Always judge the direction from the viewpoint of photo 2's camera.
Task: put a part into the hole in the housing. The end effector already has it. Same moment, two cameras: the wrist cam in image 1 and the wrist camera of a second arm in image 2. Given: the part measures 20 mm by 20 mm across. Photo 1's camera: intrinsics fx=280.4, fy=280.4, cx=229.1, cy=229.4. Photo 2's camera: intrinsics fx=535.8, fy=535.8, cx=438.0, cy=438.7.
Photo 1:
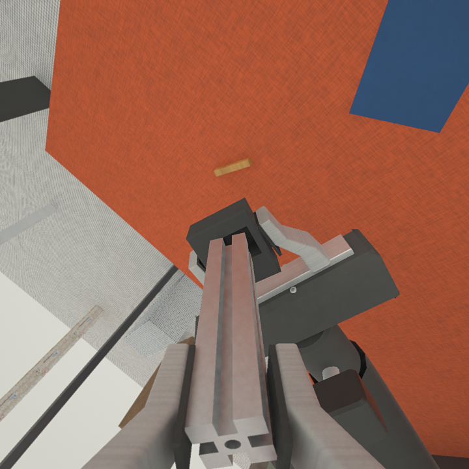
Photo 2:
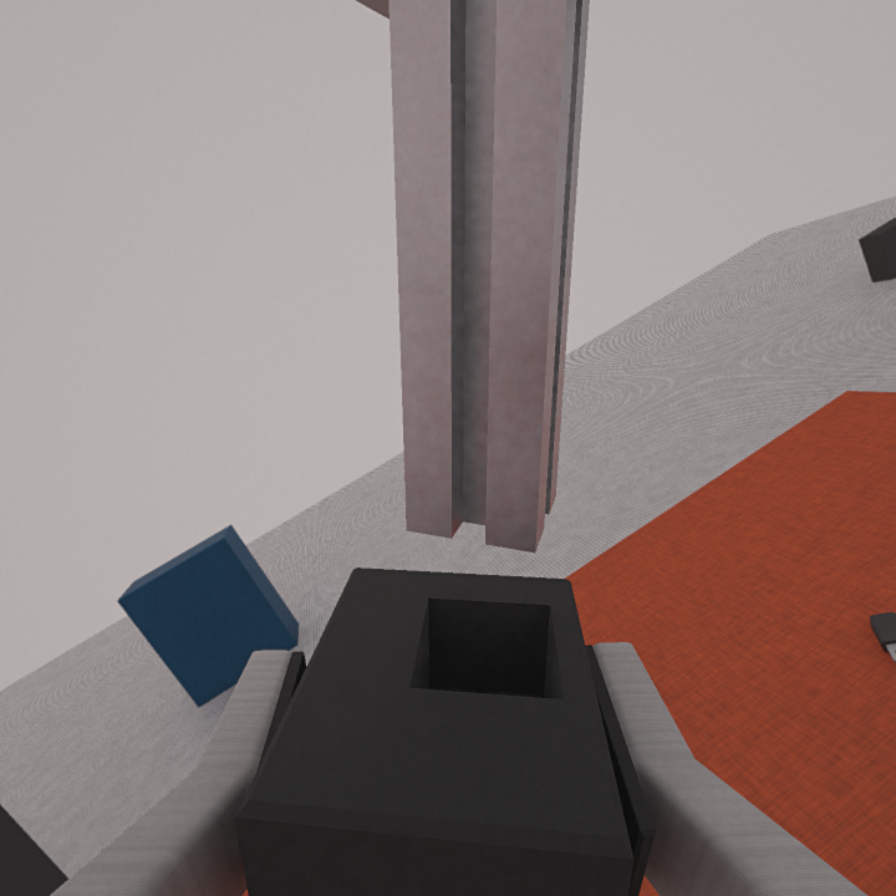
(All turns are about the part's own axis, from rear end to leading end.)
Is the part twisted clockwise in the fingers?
No
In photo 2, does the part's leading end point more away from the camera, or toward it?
Away
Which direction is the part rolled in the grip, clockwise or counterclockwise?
Counterclockwise
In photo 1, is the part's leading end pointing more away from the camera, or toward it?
Away
